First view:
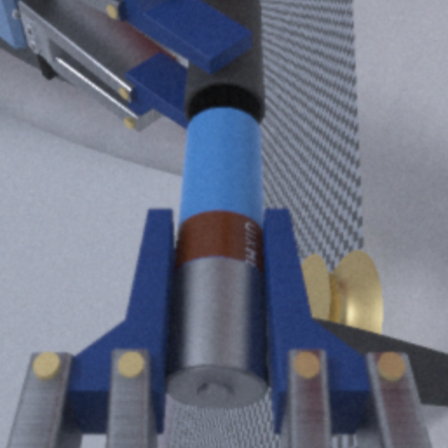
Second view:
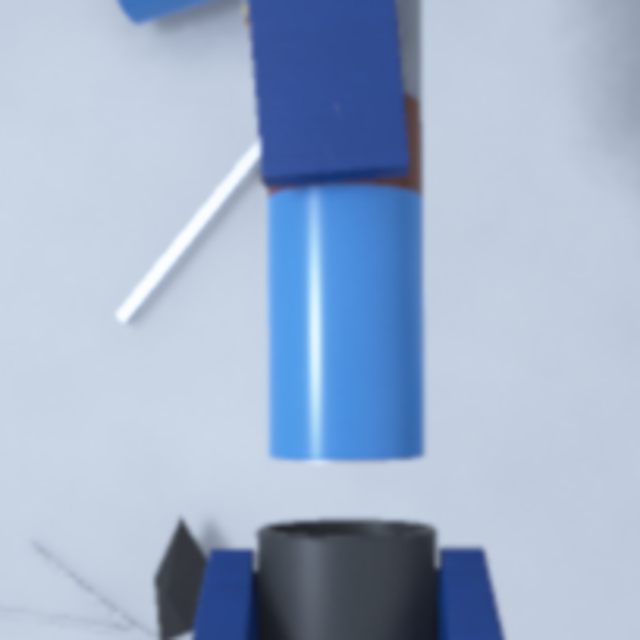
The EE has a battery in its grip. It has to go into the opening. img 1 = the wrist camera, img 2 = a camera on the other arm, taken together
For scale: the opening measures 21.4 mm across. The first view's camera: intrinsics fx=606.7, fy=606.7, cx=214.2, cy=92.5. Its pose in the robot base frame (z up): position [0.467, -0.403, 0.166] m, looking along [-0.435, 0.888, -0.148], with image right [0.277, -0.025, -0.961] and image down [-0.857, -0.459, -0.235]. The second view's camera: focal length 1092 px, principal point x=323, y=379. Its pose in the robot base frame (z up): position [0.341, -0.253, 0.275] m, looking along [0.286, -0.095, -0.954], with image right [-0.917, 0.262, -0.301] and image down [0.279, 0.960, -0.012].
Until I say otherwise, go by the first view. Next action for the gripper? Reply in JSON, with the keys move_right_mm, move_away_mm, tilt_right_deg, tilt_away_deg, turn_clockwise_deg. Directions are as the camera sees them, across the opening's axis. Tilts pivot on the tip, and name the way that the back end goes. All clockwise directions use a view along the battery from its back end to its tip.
{"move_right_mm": 0.0, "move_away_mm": -0.1, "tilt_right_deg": 0, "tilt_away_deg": 0, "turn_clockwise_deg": 0}
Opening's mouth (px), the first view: x=224, y=111
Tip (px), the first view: x=224, y=133
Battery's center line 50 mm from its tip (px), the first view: x=218, y=296
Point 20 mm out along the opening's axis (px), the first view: x=223, y=162
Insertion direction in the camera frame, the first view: [0.03, -0.67, 0.74]
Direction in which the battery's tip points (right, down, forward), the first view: [0.04, -0.67, 0.74]
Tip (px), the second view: x=346, y=458
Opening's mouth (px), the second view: x=346, y=527
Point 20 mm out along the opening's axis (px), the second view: x=345, y=375
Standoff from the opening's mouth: 9 mm
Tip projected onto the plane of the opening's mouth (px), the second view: x=347, y=527
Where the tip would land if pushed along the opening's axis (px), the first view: x=224, y=111

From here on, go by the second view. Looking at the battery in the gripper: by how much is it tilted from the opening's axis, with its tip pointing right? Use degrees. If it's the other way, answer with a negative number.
0
